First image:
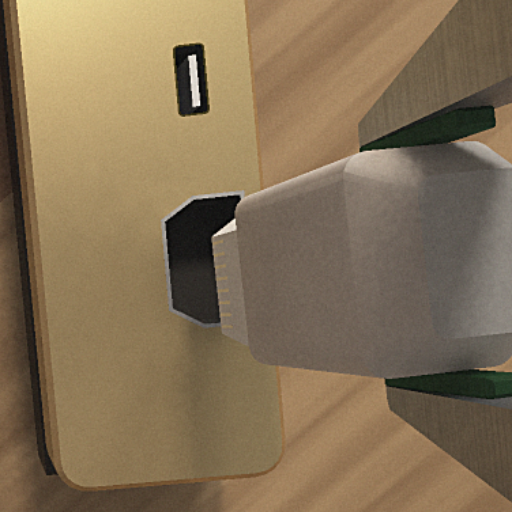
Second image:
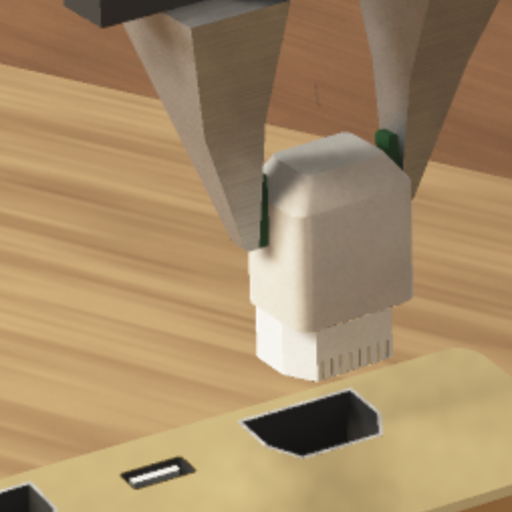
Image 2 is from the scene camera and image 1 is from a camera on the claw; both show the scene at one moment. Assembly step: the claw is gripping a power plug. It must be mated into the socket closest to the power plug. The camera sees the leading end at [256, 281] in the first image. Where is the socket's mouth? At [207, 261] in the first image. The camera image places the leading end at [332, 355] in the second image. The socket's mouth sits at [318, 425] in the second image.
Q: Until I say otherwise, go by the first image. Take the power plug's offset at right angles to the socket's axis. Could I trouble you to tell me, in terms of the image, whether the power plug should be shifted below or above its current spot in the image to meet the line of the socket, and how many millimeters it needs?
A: Above, 4.5 mm

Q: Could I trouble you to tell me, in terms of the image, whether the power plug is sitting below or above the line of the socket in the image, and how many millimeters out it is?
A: Below, 4.5 mm

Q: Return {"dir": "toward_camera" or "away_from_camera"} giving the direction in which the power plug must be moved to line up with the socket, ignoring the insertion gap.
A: {"dir": "toward_camera"}

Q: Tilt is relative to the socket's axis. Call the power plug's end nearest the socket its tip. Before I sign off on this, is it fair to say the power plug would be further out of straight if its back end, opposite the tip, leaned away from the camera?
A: Yes

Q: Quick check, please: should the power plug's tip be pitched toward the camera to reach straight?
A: No

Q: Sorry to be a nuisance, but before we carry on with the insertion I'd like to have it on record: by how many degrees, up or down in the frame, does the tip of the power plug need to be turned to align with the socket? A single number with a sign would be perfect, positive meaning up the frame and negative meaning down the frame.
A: +2°

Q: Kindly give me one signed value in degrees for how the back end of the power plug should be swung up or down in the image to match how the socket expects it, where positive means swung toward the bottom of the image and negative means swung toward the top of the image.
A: +2°
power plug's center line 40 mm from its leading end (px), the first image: [474, 253]
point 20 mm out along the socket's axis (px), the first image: [256, 253]
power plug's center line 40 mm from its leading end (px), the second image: [327, 156]
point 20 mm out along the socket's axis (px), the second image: [324, 332]
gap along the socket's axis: 12.1 mm
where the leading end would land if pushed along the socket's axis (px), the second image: [328, 410]
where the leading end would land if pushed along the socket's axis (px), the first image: [226, 283]

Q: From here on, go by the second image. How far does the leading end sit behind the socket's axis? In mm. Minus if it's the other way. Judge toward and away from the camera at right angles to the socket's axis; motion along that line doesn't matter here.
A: 5.2

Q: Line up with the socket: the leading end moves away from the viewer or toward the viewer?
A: toward

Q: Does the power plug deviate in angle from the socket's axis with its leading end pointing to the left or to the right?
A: right
